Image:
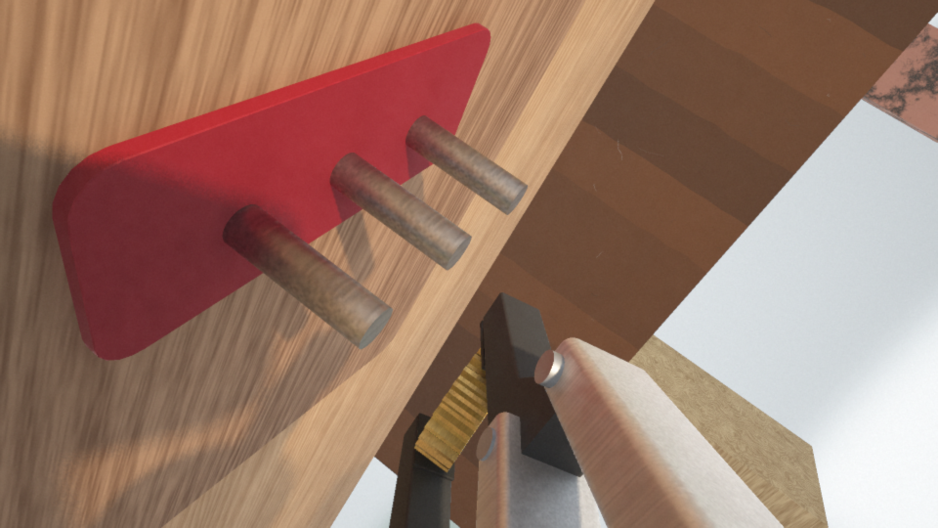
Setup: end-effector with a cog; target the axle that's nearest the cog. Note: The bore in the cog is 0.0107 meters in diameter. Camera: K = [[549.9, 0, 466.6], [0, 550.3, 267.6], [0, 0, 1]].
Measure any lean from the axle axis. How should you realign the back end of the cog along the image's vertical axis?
Tilt it down
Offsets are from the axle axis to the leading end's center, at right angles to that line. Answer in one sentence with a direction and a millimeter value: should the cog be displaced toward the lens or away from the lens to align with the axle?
It should be displaced 5.7 mm toward the lens.
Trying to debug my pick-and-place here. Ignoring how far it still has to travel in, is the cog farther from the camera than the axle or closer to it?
Farther
